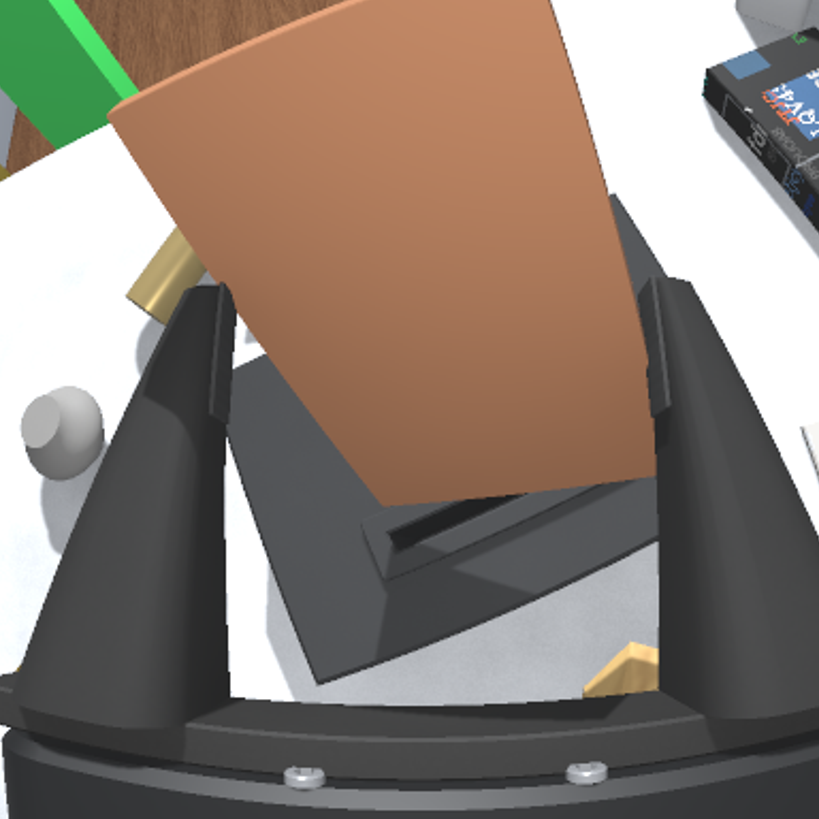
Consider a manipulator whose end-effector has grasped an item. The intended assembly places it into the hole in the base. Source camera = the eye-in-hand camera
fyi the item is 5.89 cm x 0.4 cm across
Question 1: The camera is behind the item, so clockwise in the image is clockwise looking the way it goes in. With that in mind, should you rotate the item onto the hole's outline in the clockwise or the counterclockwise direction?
Rotate it in the counterclockwise direction.

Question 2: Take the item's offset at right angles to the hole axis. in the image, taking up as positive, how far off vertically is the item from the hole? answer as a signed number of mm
-1.1 mm

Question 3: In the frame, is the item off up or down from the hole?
down

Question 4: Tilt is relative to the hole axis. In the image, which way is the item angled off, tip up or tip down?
Tip down

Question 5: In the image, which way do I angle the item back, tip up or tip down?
Tip up

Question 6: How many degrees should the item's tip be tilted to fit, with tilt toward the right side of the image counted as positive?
-13°

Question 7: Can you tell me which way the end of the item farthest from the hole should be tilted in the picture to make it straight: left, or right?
Right

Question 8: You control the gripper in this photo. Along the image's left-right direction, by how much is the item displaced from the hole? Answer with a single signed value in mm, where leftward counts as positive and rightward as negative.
-1.2 mm

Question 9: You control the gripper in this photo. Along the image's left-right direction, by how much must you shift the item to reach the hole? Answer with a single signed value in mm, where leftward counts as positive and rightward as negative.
+1.2 mm
